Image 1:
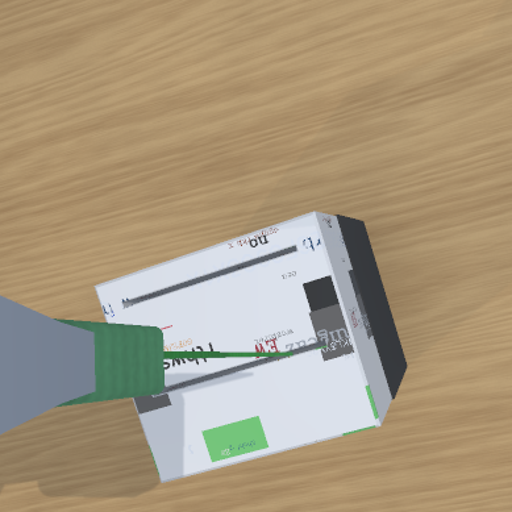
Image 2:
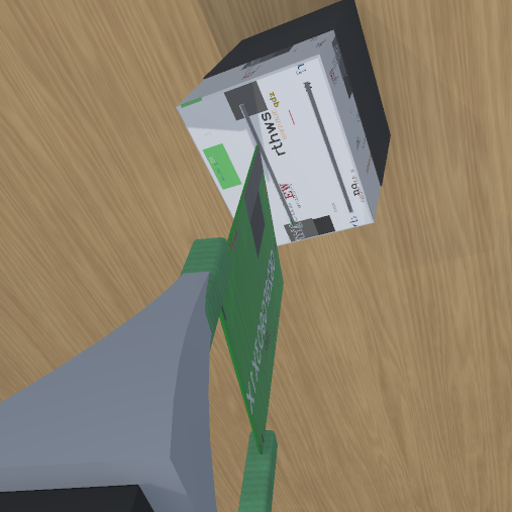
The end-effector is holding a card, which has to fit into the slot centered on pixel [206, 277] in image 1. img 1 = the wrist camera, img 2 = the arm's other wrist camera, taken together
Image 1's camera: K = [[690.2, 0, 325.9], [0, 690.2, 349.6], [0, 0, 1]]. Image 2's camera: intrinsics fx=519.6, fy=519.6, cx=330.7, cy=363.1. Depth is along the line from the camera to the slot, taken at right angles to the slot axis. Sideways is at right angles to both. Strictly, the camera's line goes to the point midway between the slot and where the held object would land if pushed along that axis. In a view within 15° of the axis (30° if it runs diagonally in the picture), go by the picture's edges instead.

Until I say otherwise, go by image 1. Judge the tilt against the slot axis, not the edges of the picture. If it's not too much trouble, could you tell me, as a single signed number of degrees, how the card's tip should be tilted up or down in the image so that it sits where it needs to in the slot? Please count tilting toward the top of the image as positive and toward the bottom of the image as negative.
+9°
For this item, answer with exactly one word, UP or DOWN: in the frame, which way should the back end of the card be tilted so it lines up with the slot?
DOWN
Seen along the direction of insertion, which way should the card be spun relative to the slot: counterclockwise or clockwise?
It should be spun counterclockwise.
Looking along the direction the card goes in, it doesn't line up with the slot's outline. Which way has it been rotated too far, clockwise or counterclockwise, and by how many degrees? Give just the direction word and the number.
clockwise 14
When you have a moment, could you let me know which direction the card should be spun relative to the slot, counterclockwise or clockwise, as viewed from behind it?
Counterclockwise
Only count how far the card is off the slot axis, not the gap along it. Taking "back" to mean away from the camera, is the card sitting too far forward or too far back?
too far forward
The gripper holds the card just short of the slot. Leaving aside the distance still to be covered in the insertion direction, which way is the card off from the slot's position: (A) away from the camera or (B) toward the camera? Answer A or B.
B
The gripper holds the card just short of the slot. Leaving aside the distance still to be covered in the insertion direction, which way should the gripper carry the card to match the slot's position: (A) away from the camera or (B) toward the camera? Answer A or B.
A
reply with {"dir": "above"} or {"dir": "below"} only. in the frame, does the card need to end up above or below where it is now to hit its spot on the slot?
{"dir": "above"}
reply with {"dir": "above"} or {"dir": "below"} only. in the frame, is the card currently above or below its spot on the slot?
{"dir": "below"}
